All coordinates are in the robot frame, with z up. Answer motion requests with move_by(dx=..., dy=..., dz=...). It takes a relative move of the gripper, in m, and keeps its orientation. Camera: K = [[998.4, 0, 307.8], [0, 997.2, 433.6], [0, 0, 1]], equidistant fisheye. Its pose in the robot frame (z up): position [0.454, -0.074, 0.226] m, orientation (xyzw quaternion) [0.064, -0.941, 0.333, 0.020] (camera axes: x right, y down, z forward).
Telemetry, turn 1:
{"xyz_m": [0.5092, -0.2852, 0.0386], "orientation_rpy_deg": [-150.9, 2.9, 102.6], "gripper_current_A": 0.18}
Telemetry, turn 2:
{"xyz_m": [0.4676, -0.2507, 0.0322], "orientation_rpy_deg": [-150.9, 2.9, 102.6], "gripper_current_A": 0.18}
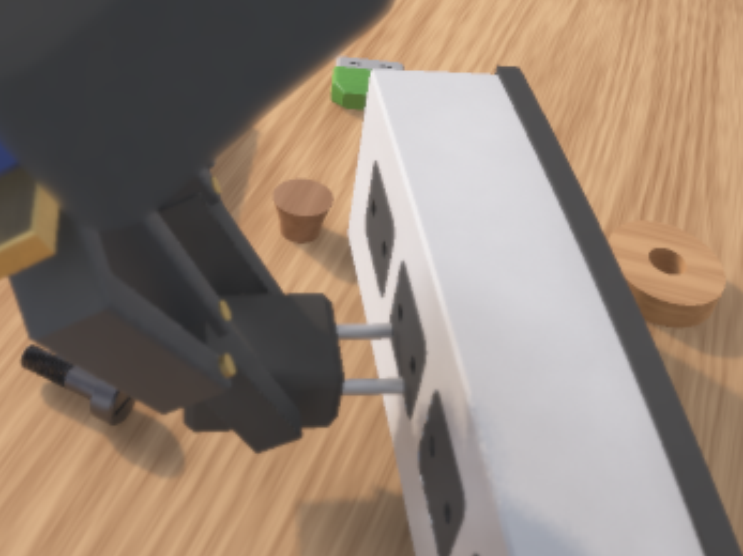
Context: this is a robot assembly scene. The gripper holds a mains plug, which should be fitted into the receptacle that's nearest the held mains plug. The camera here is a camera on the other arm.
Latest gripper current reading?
0.18 A

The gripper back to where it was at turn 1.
move_by(dx=0.0416, dy=-0.0345, dz=0.0064)
